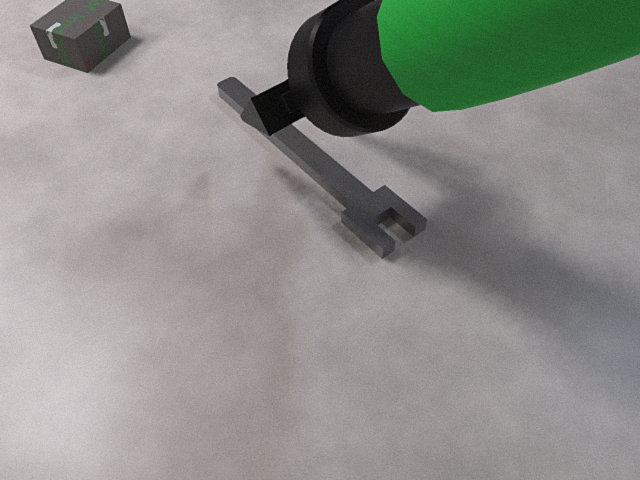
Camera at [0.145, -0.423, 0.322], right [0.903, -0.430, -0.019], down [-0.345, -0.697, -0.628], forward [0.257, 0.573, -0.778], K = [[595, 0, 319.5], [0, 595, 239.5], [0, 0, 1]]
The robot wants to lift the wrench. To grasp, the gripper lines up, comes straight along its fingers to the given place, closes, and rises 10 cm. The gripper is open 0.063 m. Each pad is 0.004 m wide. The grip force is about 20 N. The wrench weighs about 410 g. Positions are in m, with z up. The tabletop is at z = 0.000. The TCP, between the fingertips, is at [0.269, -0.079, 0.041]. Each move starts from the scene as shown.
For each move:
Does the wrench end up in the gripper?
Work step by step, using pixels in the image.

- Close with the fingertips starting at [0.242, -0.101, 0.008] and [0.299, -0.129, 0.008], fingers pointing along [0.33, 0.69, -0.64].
Open fingertips: [261, 159] and [344, 159]
Their height above the table: 0.008 m
Way in: clear.
The fingers overlap it by 0.007 m from their tips.
They meet a corner or a slope.
That's too steep for friction to hold.
Answer: No

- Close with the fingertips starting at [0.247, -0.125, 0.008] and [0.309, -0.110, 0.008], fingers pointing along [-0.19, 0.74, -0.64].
Open fingertips: [279, 177] and [343, 140]
Their height above the table: 0.008 m
Way in: clear.
The fingers overlap it by 0.007 m from their tips.
Width at the pads: 0.018 m
Once gripped, the pads press on it head-on.
Weight: about 410 g
Center of mass: [312, 159]
The pads can hold that.
Answer: Yes

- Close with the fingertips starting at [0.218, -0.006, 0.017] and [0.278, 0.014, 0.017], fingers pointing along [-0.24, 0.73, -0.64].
Open fingertips: [190, 89] and [248, 58]
Their height above the table: 0.017 m
Way in: clear.
Between the pads: nothing. They close 0.006 m to the side of it.
Answer: No

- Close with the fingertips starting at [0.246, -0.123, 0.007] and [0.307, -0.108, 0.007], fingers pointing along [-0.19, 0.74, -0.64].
Open fingertips: [276, 177] and [341, 140]
Their height above the table: 0.007 m
Way in: clear.
The fingers overlap it by 0.009 m from their tips.
Width at the pads: 0.018 m
Once gripped, the pads press on it head-on.
Weight: about 410 g
Center of mass: [312, 159]
The pads can hold that.
Answer: Yes

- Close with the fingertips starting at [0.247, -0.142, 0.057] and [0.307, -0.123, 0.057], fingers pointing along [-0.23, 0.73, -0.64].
Open fingertips: [284, 141] and [351, 99]
Their height above the table: 0.057 m
Way in: clear.
Between the pads: nothing. They close 0.058 m to the side of it.
Answer: No

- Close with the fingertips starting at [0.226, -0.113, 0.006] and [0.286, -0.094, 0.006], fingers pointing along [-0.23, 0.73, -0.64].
Open fingertips: [247, 178] and [309, 138]
Their height above the table: 0.006 m
Way in: clear.
The fingers overlap it by 0.011 m from their tips.
Width at the pads: 0.018 m
Once gripped, the pads press on it head-on.
Weight: about 410 g
Center of mass: [312, 159]
The pads can hold that.
Answer: Yes
